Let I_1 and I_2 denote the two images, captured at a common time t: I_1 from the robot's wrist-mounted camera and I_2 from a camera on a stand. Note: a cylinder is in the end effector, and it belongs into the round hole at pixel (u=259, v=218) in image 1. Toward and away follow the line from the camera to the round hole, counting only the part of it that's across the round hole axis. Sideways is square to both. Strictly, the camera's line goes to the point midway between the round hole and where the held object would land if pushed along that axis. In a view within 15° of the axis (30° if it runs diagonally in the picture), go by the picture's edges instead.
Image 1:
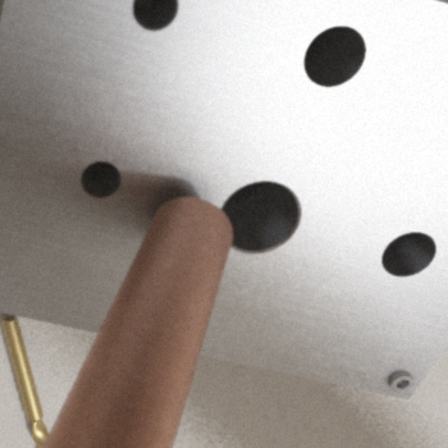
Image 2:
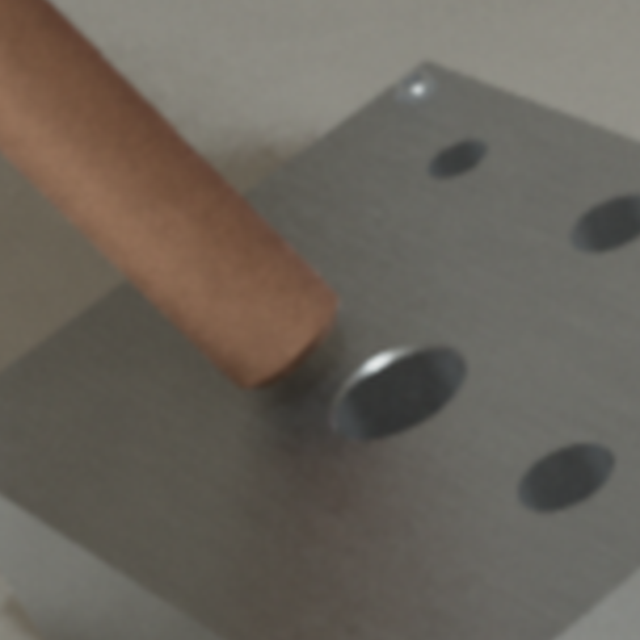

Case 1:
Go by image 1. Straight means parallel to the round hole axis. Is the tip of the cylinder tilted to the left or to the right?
The tip is tilted to the right.
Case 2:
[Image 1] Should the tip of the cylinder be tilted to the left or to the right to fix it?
The tip should be tilted to the left.
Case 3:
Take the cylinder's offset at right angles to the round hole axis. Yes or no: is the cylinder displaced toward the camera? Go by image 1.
Yes
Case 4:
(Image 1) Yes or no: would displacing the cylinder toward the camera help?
No
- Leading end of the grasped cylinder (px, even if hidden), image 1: (193, 227)
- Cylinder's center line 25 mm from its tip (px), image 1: (164, 302)
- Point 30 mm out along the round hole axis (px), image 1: (304, 300)
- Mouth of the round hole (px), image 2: (397, 391)
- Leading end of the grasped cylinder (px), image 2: (297, 349)
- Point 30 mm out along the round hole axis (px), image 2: (289, 191)
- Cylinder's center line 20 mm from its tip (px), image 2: (179, 231)
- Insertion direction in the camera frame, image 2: [0.31, 0.73, 0.61]
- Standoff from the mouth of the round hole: 4.3 mm
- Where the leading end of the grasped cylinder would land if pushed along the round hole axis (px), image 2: (312, 377)
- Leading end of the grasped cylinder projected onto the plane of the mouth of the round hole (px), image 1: (190, 217)
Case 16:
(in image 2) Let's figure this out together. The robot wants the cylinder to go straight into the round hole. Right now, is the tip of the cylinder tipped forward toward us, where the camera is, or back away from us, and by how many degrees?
Forward toward us, 14 degrees.
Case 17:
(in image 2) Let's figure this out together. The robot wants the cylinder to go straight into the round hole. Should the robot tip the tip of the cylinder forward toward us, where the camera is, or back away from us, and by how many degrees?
Back away from us, 14 degrees.
